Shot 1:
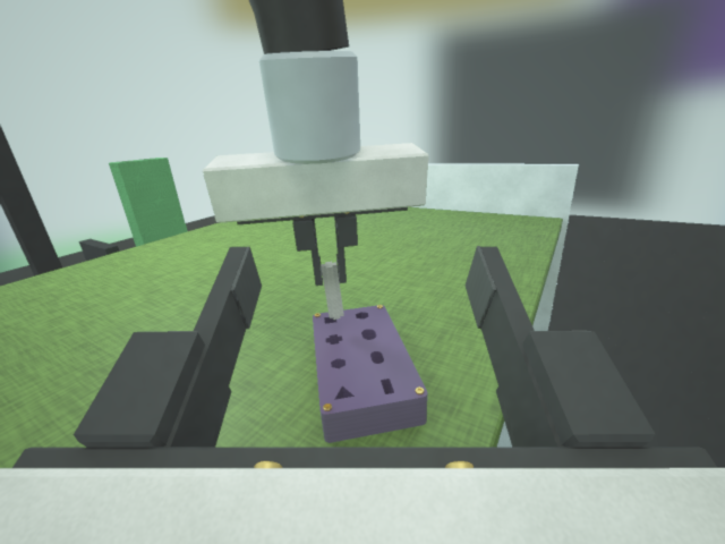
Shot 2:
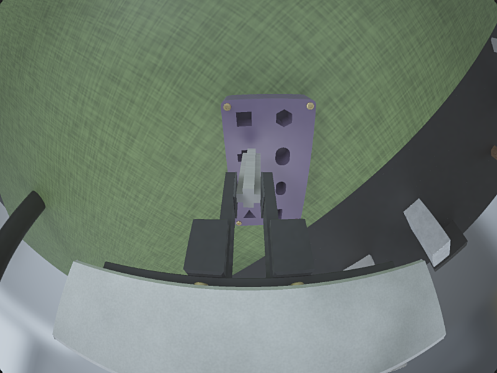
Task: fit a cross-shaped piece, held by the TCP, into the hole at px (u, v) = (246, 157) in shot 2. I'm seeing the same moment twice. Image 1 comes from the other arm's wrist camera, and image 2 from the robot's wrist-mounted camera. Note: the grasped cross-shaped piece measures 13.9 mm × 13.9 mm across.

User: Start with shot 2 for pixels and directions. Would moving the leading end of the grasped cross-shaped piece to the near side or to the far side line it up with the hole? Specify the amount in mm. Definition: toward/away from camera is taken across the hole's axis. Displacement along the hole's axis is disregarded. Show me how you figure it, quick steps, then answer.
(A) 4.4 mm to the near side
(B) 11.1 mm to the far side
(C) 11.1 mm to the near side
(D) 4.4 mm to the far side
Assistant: Shot 2: tip at (251, 156), hole at (246, 157)
Shot 1: tip at (336, 315), hole at (334, 339)
Let g be the gap along the axis, d the offset away from shot 2's camera, and s the offset to the right in shot 2
s ≈ 4.6 mm
In shot 2 it looks -1.2 mm out along the axis: 0.46 g + 0.89 d - 0.03 s = -1.2
In shot 1 it looks 22.1 mm out along the axis: 0.83 g - 0.56 d = 22.1
Solving: g = 19.1 mm, d = -11.1 mm
Final answer: B
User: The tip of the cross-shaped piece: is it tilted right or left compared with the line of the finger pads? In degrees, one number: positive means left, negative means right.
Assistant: -3
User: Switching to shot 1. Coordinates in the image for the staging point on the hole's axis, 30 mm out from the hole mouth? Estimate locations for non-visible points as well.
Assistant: (331, 311)
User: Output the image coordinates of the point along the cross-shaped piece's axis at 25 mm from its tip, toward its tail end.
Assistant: (332, 292)
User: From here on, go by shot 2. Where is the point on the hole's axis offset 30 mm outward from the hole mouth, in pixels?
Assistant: (245, 175)
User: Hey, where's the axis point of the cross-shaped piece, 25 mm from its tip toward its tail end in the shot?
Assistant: (250, 172)
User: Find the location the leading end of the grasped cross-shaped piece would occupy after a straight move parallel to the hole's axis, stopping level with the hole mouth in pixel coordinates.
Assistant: (251, 146)
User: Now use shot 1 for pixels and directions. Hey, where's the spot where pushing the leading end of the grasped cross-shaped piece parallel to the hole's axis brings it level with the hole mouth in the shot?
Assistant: (338, 332)
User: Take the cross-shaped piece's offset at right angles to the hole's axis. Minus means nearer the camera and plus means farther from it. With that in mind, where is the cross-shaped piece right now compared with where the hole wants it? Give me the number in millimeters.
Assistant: +11.1 mm
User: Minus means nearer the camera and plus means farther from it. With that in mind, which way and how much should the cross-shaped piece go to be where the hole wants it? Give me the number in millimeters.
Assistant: -11.1 mm
